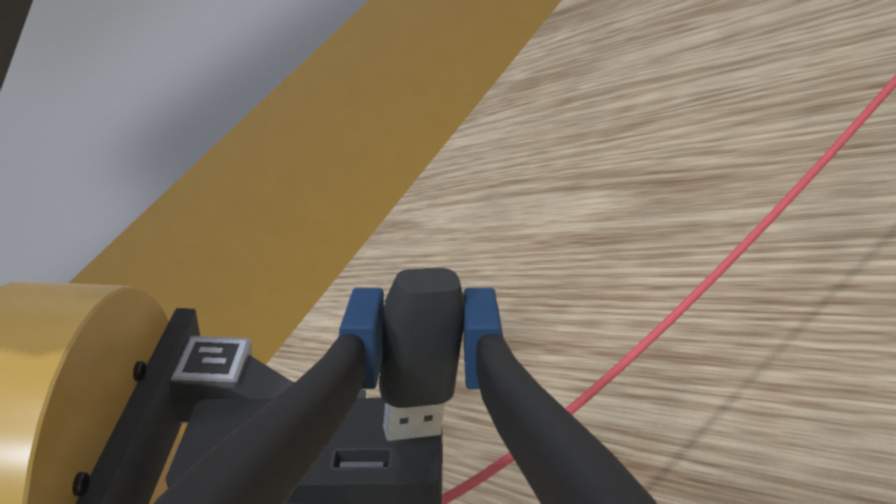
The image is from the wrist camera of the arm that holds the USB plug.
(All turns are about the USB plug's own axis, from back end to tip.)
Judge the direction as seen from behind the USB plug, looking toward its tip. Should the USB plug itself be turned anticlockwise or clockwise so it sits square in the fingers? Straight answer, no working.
Clockwise

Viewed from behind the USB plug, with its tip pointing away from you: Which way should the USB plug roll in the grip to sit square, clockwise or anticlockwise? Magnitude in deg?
Clockwise, 14°

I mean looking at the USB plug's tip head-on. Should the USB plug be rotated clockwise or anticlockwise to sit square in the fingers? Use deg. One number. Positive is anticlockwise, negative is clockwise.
+14
